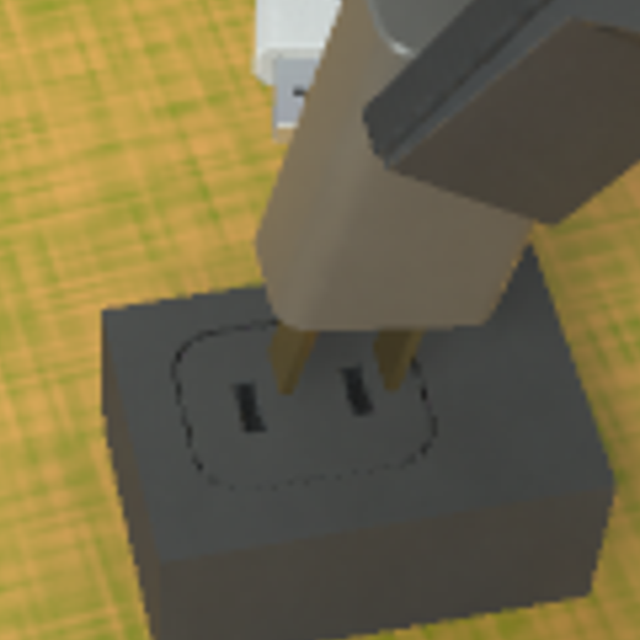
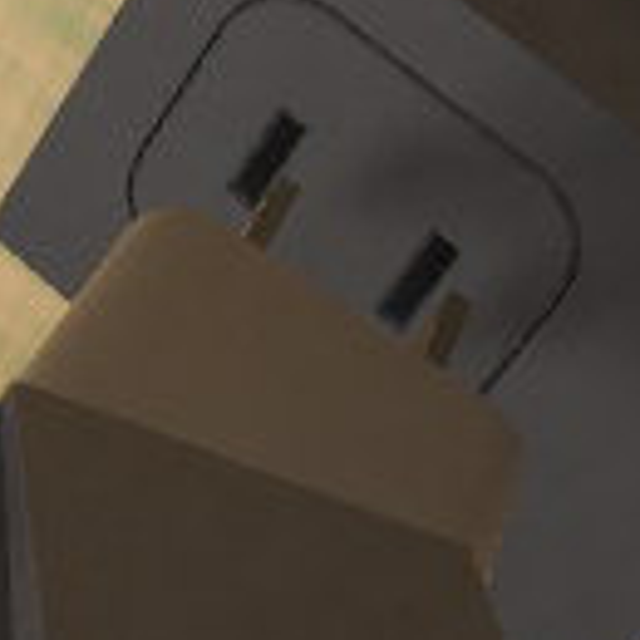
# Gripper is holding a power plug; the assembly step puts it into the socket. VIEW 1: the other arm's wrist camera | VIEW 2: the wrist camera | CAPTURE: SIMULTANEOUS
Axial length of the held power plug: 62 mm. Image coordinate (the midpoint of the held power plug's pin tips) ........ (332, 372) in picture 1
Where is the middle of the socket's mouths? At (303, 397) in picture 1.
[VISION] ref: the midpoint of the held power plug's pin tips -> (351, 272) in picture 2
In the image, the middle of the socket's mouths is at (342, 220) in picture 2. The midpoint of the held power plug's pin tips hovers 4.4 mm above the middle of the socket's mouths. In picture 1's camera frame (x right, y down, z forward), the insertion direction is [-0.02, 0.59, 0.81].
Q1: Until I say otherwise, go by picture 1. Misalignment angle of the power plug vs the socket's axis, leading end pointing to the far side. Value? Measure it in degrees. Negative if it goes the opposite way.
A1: -3
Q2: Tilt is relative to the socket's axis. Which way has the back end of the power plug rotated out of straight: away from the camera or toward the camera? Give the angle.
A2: Away from the camera, 3°
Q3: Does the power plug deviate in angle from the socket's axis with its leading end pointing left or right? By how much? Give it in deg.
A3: Left, 11 deg
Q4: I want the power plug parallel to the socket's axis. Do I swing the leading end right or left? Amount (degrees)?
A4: Right, 11 deg
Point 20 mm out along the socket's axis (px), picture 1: (311, 293)
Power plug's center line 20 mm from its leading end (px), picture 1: (378, 263)
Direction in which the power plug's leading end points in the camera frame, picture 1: [-0.22, 0.61, 0.76]
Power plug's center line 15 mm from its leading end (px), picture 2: (296, 379)
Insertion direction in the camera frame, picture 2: [0.52, -0.26, 0.81]
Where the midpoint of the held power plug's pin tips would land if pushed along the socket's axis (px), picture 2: (377, 252)
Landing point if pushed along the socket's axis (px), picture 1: (329, 394)
